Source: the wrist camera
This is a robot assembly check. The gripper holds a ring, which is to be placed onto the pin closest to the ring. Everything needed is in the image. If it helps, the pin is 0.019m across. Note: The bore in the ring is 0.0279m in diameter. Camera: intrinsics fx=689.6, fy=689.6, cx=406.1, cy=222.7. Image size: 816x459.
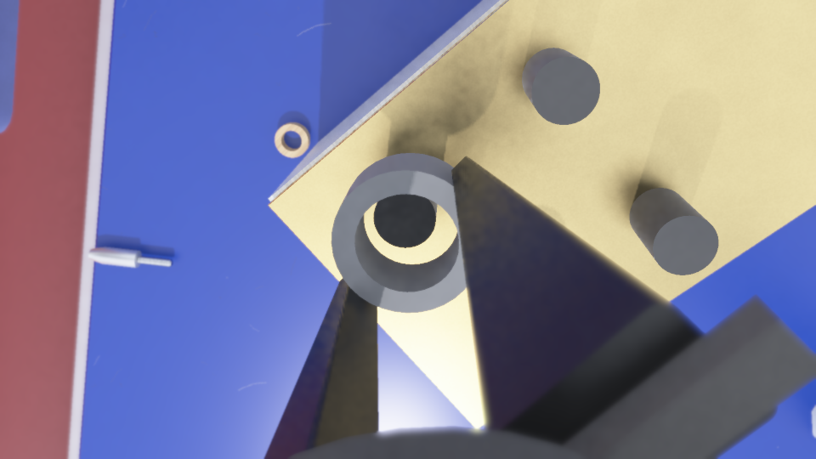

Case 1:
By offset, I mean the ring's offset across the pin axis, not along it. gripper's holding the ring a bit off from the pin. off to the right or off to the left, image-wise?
to the right
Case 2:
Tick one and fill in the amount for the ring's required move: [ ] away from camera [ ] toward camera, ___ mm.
Away from camera, 1.6 mm
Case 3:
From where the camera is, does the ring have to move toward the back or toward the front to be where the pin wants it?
back
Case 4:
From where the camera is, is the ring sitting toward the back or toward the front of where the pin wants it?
front
